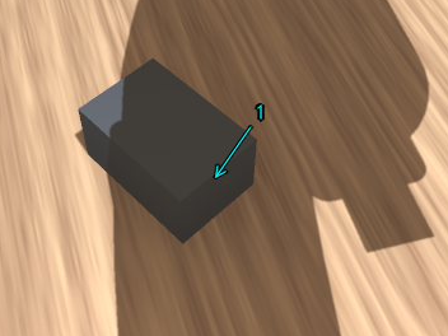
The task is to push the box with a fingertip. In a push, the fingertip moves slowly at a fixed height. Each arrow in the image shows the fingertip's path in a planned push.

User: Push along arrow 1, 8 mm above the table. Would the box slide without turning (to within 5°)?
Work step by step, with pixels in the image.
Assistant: The push goes from (250, 127) to (215, 176).
In the image, it goes mostly down.
The center of mass is at (167, 147). Projected to the push's height, it's at (168, 158).
The push's line passes right of the center of mass.
Pushing down, right of the center of mass, turns it clockwise.
Answer: No
